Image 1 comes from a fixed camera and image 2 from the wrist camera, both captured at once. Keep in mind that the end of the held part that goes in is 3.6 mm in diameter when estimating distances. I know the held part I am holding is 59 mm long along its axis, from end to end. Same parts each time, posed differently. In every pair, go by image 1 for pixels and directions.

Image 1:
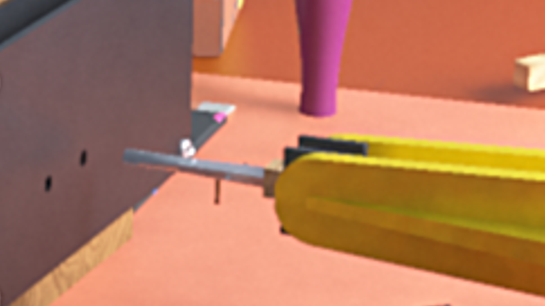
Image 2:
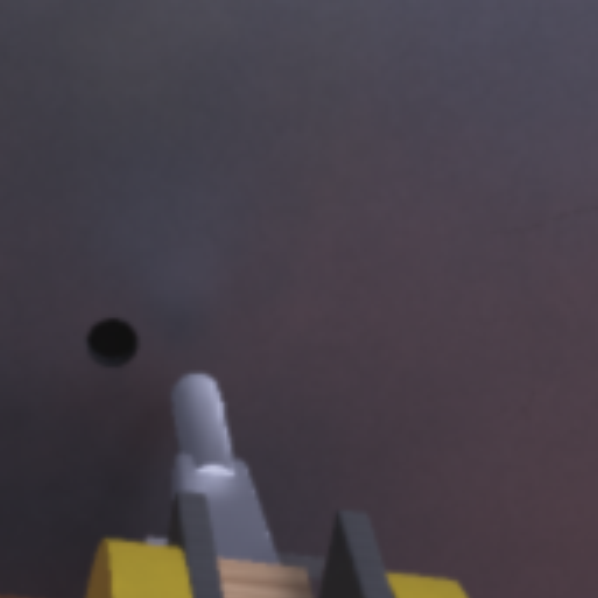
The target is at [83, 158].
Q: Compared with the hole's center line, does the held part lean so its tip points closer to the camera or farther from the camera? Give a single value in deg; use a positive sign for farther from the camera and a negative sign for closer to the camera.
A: 0
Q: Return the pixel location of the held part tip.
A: [125, 156]

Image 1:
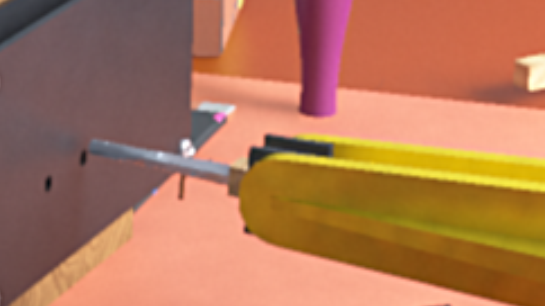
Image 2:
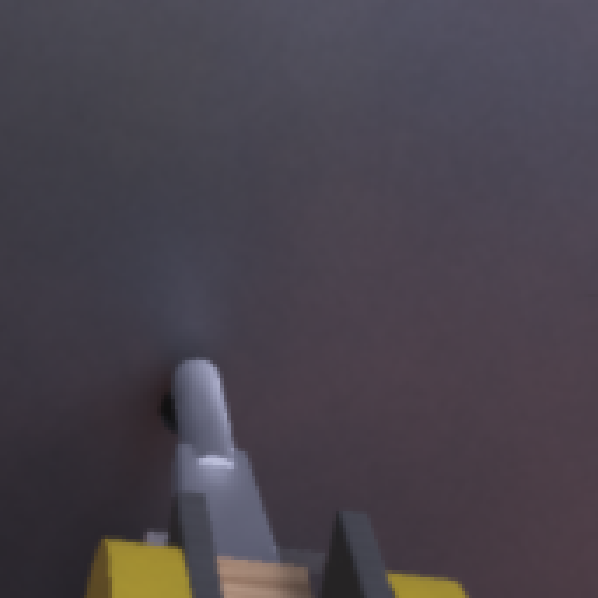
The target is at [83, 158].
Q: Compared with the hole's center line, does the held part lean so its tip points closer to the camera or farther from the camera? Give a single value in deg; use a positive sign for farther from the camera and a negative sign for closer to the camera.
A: -1
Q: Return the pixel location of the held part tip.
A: [91, 146]

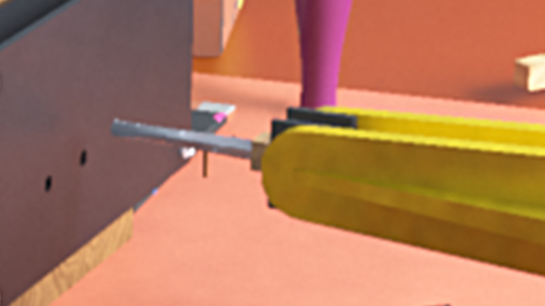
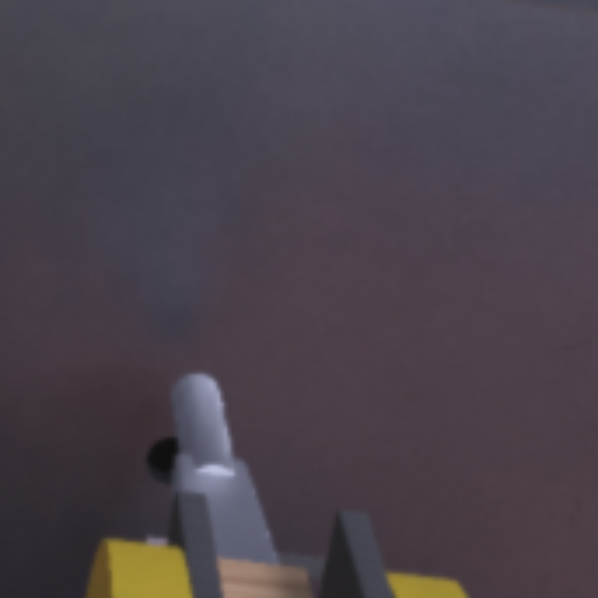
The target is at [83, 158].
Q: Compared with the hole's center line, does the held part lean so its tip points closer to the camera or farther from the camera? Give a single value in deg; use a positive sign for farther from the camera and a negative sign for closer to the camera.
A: 1
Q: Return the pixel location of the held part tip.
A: [114, 128]

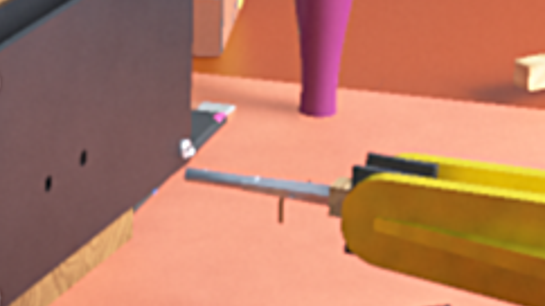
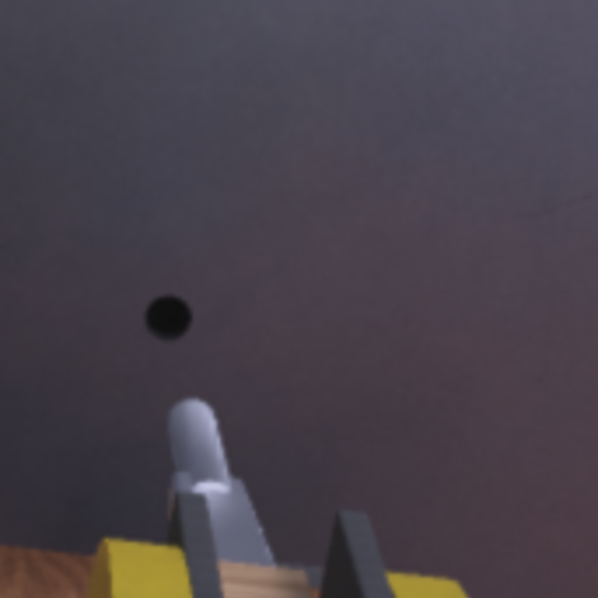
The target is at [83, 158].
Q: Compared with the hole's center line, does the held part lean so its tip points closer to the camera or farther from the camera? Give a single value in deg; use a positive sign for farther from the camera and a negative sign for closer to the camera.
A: 0
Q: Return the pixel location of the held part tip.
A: [186, 174]
